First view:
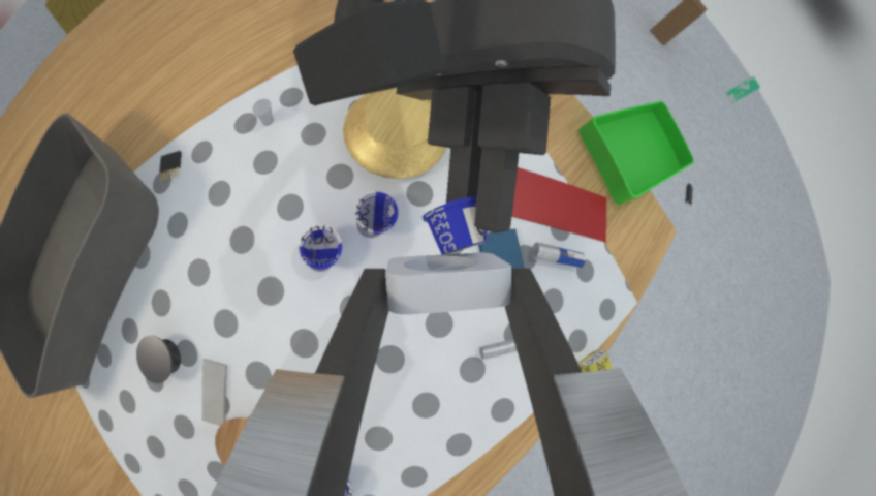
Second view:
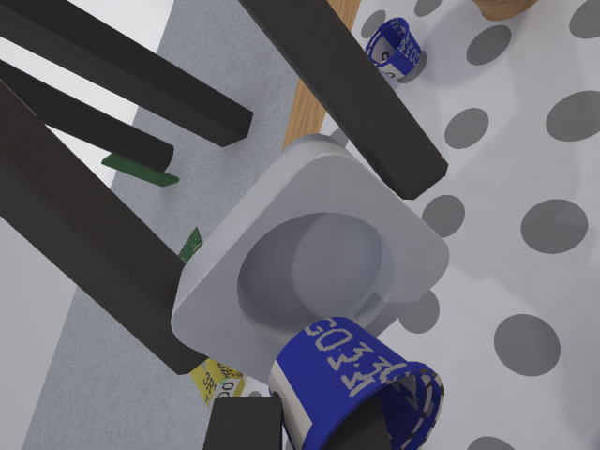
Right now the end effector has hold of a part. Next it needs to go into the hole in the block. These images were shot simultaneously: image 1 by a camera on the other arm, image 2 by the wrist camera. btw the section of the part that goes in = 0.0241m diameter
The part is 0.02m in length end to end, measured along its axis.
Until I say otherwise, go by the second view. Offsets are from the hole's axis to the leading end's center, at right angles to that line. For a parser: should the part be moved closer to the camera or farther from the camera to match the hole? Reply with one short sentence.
It should be moved closer to the camera.

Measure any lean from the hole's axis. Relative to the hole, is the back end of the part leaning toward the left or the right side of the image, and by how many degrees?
Toward the right side, 20 degrees

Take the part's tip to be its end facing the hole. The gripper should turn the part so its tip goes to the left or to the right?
So the tip goes to the right.

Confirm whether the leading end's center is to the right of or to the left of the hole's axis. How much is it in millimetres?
Left, 4.8 mm

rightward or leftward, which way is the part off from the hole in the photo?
leftward
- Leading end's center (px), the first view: (465, 247)
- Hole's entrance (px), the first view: (441, 262)
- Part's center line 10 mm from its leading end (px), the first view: (458, 228)
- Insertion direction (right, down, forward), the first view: [0.03, 0.99, 0.16]
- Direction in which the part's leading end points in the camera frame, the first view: [0.30, 0.95, -0.06]
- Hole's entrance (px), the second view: (318, 286)
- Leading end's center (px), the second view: (318, 363)
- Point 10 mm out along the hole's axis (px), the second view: (329, 317)
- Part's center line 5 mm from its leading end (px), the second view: (331, 380)
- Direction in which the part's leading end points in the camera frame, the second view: [-0.49, -0.38, 0.78]
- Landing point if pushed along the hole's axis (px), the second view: (314, 348)
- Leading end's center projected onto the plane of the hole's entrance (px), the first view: (465, 256)

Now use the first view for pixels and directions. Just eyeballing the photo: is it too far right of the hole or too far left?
It's too far right.

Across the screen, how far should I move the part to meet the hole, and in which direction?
11.4 mm to the left

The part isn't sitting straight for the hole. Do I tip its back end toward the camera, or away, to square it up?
Toward

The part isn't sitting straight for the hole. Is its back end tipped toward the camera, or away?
Away
